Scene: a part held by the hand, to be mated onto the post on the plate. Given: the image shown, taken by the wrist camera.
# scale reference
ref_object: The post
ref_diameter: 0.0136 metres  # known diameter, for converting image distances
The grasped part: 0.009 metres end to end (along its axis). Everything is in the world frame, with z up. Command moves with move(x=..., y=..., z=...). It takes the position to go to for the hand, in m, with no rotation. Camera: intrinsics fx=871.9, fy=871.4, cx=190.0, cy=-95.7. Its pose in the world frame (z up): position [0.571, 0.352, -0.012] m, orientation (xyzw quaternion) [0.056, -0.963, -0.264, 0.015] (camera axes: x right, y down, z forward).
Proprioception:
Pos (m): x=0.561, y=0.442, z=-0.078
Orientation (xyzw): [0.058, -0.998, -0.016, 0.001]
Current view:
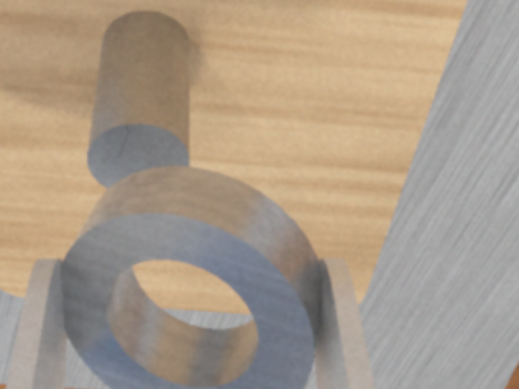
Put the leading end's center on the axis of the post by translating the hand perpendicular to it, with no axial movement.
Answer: move(x=0.569, y=0.439, z=-0.078)
